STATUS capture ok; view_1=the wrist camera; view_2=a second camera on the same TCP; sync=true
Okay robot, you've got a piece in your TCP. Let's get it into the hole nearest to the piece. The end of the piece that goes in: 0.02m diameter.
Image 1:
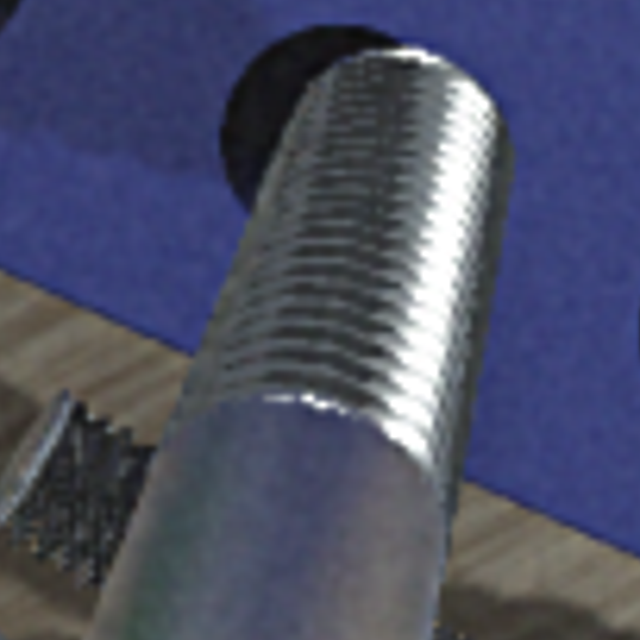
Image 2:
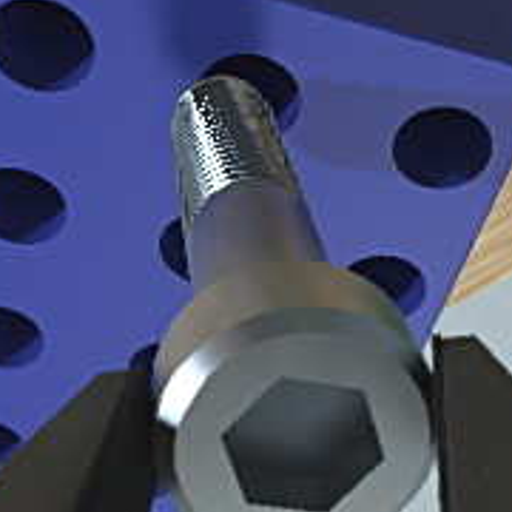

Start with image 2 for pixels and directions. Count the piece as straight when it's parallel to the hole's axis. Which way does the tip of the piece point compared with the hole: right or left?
Left
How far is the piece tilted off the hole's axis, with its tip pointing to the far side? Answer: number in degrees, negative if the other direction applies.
19
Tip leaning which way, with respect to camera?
Away from the camera.
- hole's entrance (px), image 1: (337, 140)
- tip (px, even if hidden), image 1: (400, 151)
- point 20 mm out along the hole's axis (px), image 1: (358, 168)
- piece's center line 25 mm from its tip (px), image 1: (364, 275)
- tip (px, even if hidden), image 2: (222, 123)
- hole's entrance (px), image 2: (248, 99)
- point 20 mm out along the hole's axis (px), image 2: (241, 158)
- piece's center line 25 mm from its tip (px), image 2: (232, 163)
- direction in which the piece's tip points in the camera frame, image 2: [-0.19, -0.42, 0.89]
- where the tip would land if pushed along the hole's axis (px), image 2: (225, 101)
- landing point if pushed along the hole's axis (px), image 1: (390, 140)
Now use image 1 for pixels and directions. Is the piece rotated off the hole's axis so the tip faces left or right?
right
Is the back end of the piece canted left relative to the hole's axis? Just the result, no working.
yes
